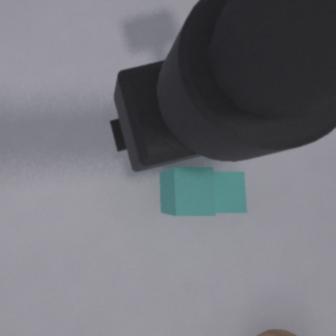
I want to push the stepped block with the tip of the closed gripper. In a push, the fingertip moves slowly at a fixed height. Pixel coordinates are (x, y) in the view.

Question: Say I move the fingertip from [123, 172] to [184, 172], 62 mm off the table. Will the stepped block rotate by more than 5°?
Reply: Yes.
